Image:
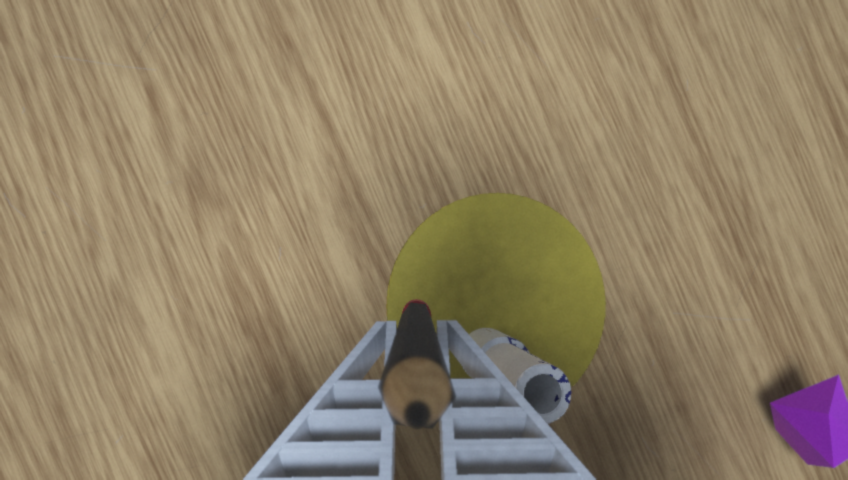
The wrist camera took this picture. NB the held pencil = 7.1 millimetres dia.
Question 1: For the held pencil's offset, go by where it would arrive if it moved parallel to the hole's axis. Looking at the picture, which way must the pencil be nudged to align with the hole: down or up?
Down
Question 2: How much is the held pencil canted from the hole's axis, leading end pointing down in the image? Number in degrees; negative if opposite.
1
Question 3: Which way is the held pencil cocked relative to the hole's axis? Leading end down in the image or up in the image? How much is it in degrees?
down, 1°
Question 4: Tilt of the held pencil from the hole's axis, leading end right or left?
right
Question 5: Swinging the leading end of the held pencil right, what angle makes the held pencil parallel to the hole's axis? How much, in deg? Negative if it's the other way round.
-7
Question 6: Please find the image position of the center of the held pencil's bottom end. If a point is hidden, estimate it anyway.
[416, 312]
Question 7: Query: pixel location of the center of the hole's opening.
[543, 394]
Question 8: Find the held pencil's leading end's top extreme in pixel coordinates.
[416, 302]
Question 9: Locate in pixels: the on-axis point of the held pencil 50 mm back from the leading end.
[416, 337]
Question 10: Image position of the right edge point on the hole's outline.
[562, 393]
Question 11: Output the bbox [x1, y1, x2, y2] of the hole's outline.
[524, 374, 562, 414]
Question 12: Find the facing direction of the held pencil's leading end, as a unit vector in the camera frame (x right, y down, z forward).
[-0.02, 0.06, 1.00]
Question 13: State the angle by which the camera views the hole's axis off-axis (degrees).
24°
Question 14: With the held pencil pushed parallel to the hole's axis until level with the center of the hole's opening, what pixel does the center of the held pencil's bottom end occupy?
[415, 312]
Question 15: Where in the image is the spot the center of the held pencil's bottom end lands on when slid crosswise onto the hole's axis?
[546, 396]
